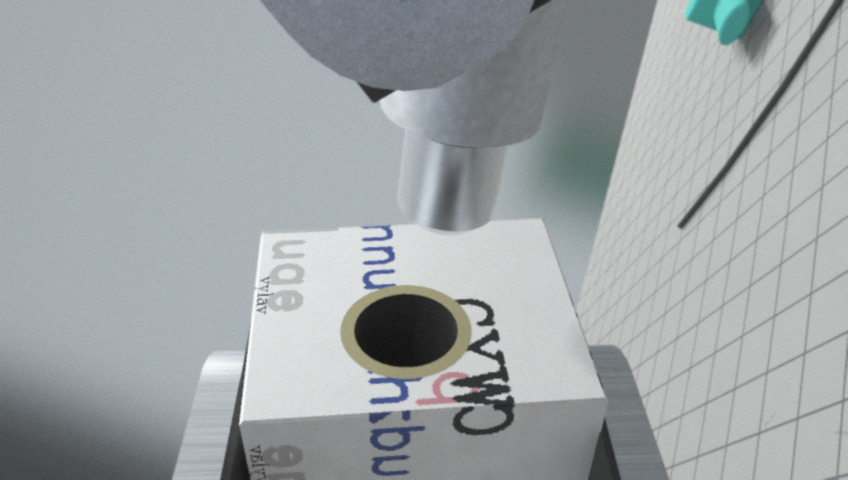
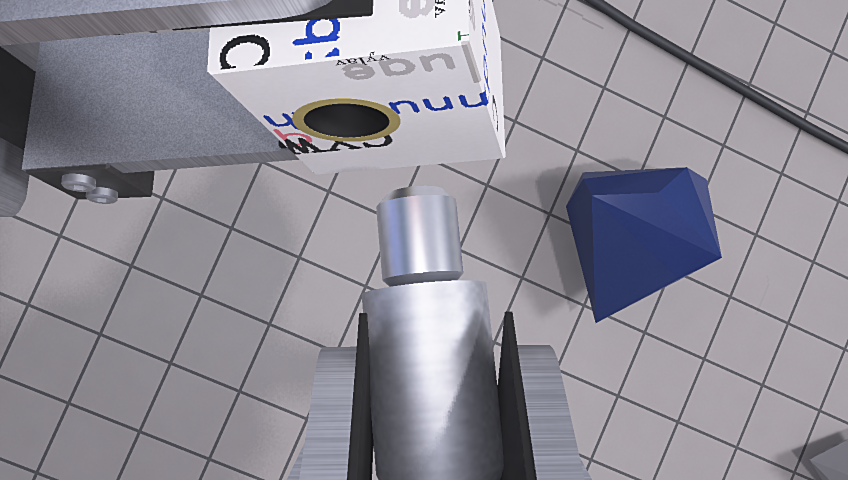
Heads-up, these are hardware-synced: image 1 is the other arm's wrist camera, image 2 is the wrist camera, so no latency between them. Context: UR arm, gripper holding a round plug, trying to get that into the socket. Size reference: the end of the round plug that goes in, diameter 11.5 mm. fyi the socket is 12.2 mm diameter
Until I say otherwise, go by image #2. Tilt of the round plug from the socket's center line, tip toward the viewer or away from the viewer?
toward
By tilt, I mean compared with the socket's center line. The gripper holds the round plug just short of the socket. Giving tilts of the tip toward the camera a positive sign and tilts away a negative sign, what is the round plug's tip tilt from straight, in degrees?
+5°
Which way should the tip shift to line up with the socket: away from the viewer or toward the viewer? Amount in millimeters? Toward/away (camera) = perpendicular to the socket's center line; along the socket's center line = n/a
toward, 3 mm
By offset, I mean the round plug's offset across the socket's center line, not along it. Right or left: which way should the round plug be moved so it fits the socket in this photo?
left
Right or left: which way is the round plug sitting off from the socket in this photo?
right
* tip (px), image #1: (444, 216)
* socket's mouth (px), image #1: (406, 329)
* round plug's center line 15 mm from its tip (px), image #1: (462, 100)
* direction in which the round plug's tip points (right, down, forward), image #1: [-0.12, 0.82, 0.56]
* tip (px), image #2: (415, 192)
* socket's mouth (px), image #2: (346, 121)
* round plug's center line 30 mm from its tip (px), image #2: (434, 404)
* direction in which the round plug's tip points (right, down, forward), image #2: [-0.09, -0.98, 0.16]
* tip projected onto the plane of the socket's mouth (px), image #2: (414, 129)
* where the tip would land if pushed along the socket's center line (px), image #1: (441, 277)
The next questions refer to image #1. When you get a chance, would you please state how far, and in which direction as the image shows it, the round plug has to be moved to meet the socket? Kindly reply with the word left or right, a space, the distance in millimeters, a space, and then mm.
left 4 mm
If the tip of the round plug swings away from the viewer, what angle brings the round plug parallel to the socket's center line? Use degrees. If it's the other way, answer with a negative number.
4
